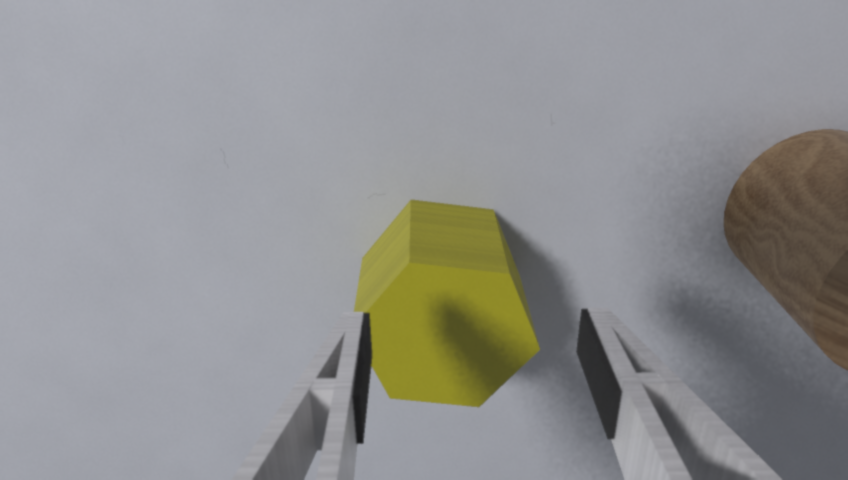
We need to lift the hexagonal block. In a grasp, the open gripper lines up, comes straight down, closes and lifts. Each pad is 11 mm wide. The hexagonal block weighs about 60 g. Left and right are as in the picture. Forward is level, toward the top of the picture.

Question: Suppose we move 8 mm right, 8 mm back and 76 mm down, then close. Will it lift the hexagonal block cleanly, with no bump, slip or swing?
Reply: No.

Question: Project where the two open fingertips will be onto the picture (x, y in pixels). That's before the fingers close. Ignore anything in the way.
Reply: (414, 212) and (547, 210)

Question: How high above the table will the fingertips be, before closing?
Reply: -4 mm

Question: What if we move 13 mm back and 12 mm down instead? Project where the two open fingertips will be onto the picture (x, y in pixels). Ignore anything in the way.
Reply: (376, 350) and (560, 347)

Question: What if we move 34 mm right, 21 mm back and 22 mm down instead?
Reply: (515, 349) and (683, 346)

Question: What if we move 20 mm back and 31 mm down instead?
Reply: (381, 327) and (543, 324)
